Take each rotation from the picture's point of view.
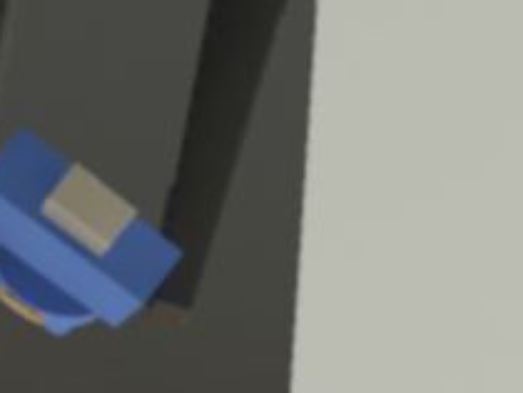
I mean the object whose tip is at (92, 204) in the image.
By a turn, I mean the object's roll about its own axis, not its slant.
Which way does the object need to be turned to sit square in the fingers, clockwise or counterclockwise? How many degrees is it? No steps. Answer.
24° counterclockwise
